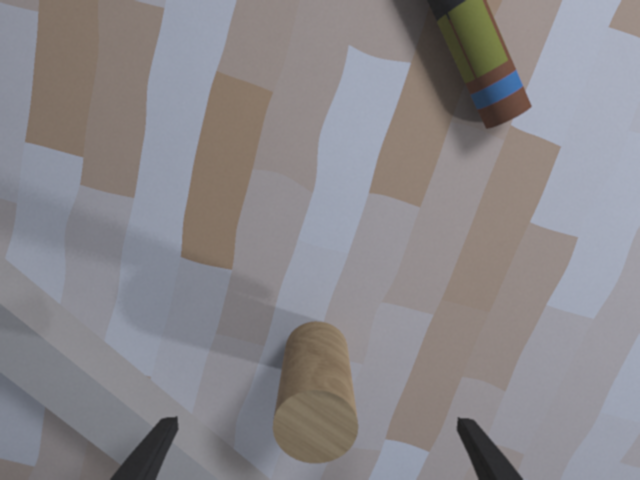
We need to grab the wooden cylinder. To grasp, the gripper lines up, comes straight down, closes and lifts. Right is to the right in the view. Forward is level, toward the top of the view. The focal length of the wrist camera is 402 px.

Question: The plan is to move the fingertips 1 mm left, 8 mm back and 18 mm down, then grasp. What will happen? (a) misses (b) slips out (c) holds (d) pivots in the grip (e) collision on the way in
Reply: c

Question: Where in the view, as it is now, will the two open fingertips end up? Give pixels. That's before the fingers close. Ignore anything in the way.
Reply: [194, 407] and [435, 408]
